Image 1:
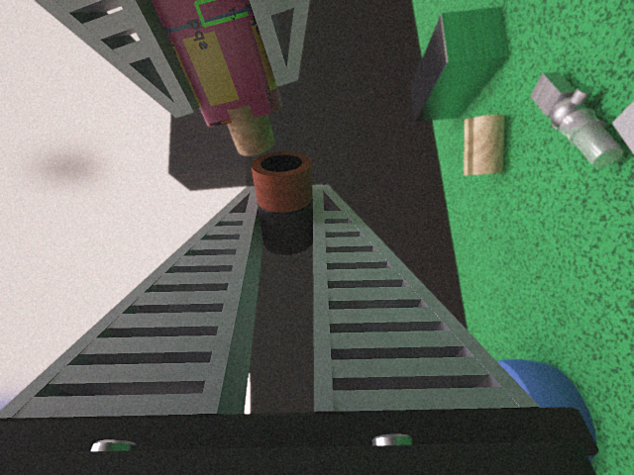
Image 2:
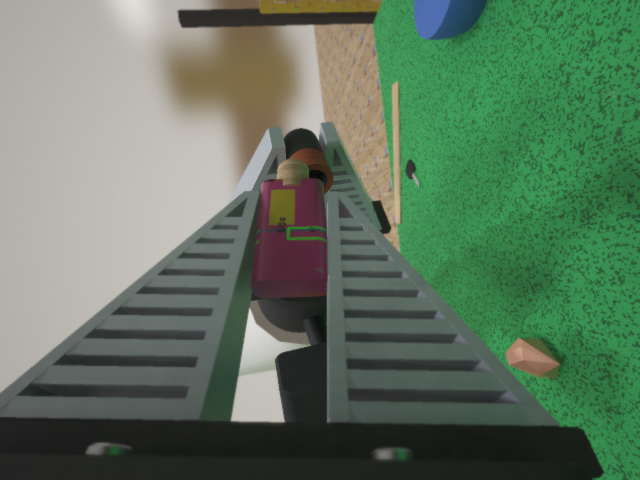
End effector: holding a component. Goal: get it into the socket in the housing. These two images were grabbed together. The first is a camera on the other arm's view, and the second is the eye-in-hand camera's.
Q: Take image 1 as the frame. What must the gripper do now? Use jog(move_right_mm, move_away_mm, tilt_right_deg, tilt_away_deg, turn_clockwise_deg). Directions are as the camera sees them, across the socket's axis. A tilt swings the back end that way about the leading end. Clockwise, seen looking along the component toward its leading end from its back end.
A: jog(5.6, -7.8, 11, 2, 0)

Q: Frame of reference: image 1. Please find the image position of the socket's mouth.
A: [281, 162]

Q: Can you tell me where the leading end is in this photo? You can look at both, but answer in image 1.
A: [257, 146]

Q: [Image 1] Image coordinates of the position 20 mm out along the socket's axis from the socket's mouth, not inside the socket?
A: [273, 71]

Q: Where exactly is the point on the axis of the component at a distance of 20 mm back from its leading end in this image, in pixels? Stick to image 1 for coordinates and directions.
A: [226, 61]

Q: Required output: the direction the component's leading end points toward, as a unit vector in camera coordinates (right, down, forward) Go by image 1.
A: [0.21, 0.73, 0.65]

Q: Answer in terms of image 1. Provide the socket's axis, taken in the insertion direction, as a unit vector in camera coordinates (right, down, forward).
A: [0.02, 0.80, 0.60]

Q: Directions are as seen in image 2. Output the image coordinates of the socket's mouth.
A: [312, 182]

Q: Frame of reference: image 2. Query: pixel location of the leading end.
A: [293, 170]

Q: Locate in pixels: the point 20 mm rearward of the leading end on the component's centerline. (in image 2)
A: [292, 217]

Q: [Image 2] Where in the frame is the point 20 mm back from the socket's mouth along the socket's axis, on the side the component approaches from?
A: [327, 222]

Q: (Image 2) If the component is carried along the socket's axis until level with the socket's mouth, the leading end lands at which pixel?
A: [292, 167]

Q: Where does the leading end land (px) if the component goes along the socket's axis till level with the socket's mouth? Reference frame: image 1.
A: [257, 152]
